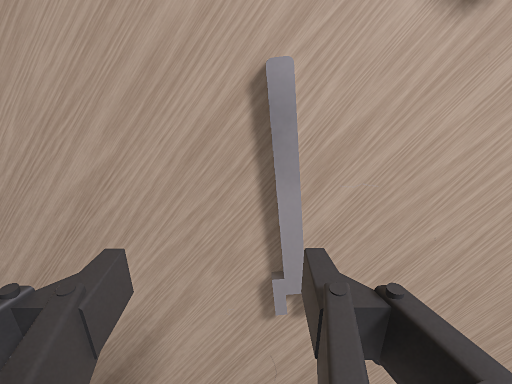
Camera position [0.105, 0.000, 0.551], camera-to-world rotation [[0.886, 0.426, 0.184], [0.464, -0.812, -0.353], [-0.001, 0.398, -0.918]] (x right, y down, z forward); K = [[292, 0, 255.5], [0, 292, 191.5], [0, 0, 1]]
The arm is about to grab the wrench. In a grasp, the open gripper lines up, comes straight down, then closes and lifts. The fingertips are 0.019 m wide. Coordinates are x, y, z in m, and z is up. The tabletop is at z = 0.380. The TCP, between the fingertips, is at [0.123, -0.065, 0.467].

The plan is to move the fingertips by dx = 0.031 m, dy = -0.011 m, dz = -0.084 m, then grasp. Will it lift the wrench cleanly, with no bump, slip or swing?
Yes.

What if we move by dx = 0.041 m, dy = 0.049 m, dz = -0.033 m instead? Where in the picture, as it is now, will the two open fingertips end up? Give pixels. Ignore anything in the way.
[290, 174] and [435, 174]

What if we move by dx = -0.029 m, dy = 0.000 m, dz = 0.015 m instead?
[11, 268] and [224, 268]

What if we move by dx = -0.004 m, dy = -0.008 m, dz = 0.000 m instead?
[112, 283] and [281, 283]

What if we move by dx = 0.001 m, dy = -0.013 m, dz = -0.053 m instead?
[162, 225] and [277, 225]

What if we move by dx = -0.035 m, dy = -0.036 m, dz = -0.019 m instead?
[41, 272] and [182, 272]

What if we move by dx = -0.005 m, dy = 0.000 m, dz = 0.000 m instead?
[116, 266] and [290, 266]

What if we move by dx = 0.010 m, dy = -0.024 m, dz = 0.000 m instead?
[134, 326] and [291, 326]

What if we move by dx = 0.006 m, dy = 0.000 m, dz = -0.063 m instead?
[184, 201] and [294, 201]
